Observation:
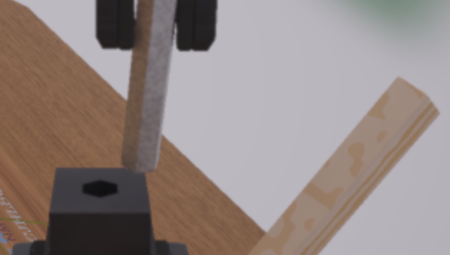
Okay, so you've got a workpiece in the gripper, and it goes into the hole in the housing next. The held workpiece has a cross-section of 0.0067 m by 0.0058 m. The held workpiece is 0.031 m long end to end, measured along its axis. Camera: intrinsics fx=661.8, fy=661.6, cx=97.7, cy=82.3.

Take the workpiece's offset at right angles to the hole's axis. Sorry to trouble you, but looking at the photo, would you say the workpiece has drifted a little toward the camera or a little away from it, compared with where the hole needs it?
toward

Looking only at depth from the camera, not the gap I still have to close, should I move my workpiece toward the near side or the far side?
Toward the far side.

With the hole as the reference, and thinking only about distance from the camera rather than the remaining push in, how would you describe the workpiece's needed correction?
Further from the camera

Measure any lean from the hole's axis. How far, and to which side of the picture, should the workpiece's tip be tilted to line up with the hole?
4° to the right

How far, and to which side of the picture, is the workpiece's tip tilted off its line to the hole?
4° to the left

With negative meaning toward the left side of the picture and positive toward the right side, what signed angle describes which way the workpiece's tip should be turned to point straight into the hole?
+4°

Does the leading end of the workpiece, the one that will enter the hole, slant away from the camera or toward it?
away

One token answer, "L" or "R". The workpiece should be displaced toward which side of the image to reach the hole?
L

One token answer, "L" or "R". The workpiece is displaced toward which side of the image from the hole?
R

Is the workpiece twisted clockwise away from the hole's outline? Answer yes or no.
Yes

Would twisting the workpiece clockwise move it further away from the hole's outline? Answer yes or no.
Yes

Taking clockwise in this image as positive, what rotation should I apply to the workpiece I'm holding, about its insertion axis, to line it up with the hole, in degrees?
-15°
